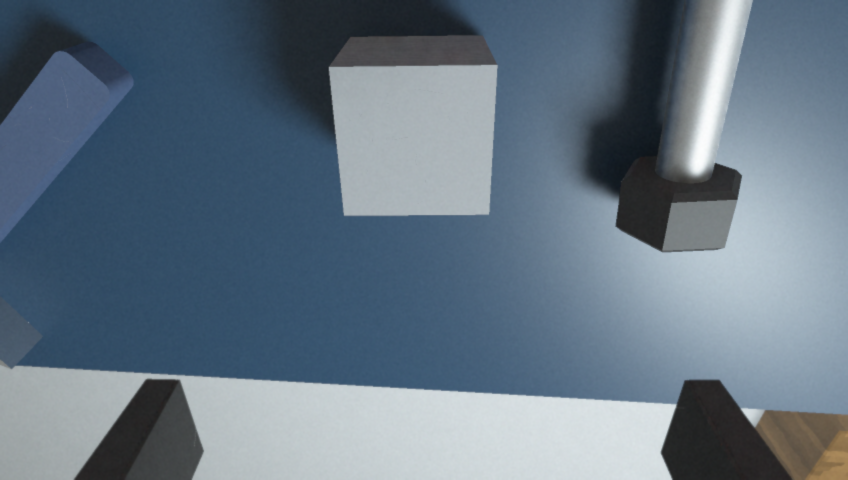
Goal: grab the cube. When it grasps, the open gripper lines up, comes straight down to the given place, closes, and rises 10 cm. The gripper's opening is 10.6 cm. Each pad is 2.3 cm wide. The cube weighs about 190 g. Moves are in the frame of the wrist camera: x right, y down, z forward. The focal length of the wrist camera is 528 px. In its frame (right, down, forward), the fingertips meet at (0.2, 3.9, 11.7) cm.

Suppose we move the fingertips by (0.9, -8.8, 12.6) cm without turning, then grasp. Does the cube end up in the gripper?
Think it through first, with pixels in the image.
Open fingertips: (332, 134) and (562, 133)
Their height above the table: 1.8 cm
Way in: clear.
The fingers overlap it by 4.1 cm from their tips.
Width at the pads: 5.9 cm
Once gripped, the pads press on it head-on.
Weight: about 190 g
Center of mass: (416, 121), 1.0 cm horizontally from the middle of where it's gripped
The pads can hold that.
Answer: Yes

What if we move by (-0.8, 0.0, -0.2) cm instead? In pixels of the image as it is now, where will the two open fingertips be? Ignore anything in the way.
(152, 420) and (640, 421)
